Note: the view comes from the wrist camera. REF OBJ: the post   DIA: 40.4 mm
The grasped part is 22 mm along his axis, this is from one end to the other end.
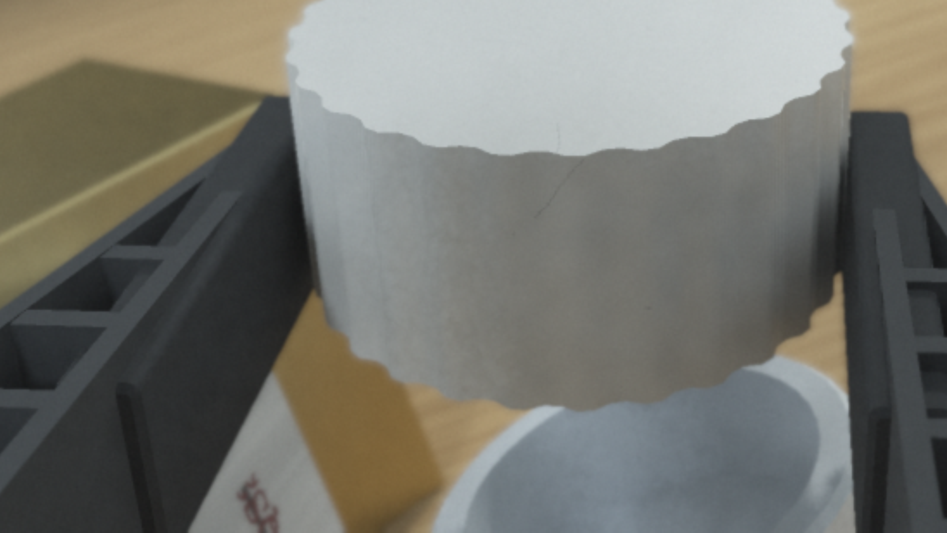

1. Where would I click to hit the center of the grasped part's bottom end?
[582, 247]
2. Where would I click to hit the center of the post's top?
[640, 475]
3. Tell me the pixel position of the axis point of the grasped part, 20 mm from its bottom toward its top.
[574, 40]
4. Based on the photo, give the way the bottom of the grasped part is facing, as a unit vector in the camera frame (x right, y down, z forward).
[-0.01, 0.91, 0.42]
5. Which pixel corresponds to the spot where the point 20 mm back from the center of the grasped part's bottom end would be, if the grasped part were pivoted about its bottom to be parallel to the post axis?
[509, 42]
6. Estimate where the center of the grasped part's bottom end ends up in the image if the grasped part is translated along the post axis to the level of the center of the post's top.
[649, 439]
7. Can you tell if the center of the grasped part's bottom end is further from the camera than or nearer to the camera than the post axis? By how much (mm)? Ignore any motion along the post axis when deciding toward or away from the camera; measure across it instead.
further, 4.9 mm
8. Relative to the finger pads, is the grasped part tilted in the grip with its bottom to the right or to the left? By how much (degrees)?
0°
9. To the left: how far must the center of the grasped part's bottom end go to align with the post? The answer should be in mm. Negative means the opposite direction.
1.8
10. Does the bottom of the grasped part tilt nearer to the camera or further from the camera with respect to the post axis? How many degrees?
further, 8°
